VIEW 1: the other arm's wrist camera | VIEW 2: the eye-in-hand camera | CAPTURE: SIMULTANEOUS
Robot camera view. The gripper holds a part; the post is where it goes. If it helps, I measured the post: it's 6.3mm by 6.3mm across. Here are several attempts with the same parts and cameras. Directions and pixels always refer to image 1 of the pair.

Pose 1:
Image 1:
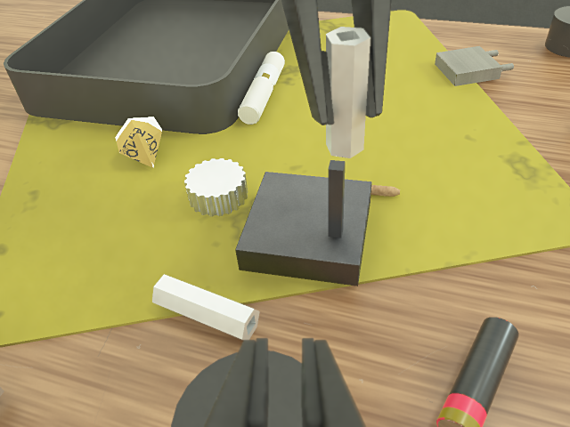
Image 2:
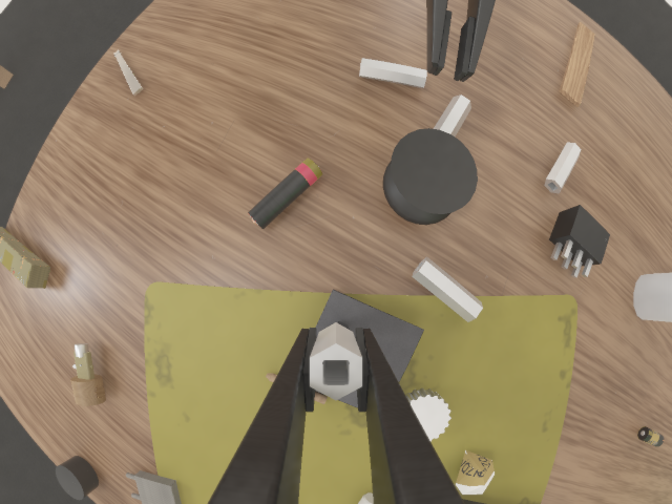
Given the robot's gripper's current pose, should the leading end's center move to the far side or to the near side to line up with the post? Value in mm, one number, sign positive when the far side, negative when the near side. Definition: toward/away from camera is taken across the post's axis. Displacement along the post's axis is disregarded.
1
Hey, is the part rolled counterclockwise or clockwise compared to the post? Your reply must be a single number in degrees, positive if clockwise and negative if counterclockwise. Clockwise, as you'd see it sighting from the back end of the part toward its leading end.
-24.5
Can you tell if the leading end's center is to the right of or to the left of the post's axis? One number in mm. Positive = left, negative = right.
-3
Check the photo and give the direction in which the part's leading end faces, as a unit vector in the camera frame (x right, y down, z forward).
[0.06, 0.72, 0.69]
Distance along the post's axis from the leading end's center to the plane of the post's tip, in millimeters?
9 mm

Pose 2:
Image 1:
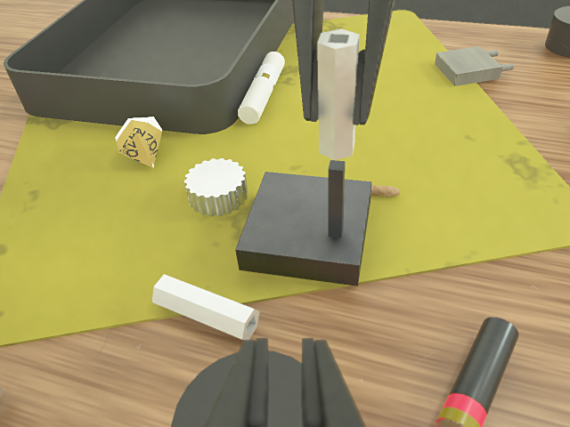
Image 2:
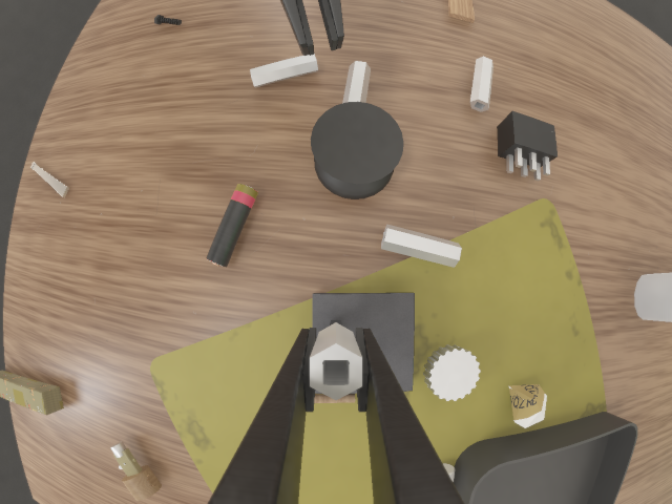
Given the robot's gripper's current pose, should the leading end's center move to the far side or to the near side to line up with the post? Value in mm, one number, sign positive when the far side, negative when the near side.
0
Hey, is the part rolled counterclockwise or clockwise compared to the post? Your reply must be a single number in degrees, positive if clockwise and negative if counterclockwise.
0.0
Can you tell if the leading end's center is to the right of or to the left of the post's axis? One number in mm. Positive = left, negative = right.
0
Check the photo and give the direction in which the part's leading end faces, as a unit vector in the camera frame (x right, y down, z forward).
[0.06, 0.72, 0.69]
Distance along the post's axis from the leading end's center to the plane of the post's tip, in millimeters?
8 mm

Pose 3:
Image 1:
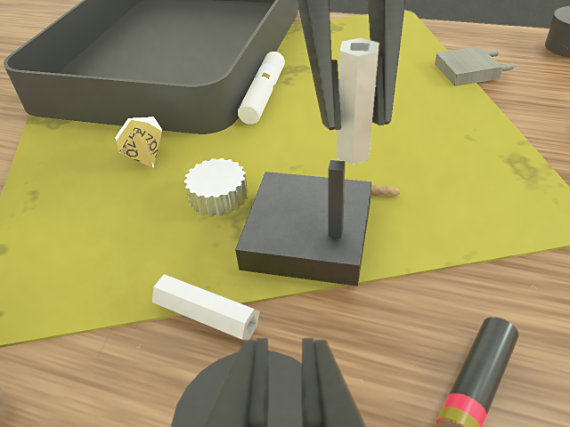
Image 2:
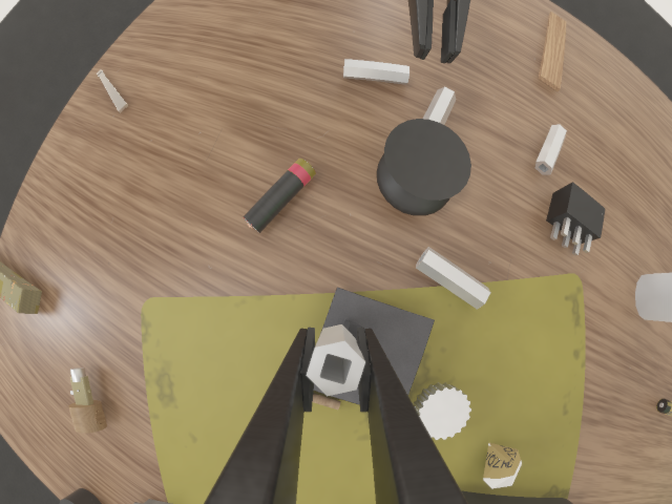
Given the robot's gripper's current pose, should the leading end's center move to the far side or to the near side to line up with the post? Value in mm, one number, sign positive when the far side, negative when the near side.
-5
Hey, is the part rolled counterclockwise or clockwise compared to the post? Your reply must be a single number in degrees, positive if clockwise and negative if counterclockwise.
-2.5
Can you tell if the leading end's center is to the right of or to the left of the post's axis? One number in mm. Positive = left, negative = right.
-7
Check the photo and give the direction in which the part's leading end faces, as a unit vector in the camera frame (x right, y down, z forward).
[0.04, 0.74, 0.67]
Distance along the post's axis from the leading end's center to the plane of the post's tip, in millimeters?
2 mm
